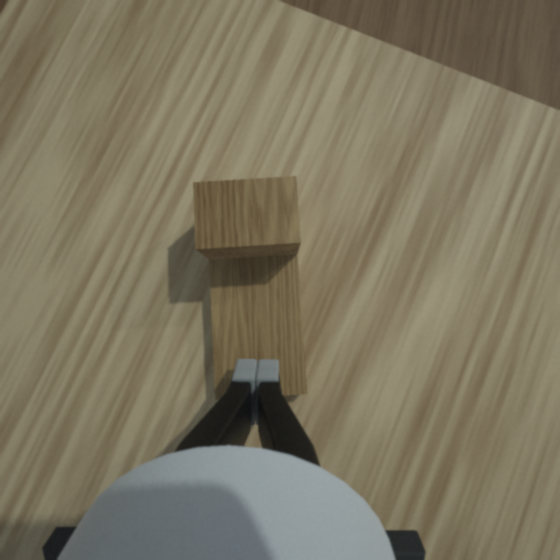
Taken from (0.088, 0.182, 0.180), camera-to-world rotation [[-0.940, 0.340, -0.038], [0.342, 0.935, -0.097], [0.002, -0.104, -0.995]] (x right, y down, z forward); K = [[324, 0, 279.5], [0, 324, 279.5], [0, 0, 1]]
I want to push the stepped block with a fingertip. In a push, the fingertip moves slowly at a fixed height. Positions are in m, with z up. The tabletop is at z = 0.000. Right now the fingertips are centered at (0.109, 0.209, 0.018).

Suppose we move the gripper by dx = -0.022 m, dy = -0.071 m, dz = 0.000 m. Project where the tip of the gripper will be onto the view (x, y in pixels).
(251, 231)

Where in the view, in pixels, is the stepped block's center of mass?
(253, 266)

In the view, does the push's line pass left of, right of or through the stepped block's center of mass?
Through it

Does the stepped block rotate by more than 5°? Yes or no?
No

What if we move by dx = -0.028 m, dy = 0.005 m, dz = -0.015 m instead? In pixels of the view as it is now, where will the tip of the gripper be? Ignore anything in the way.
(311, 365)

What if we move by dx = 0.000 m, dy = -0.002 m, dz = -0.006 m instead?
(257, 375)
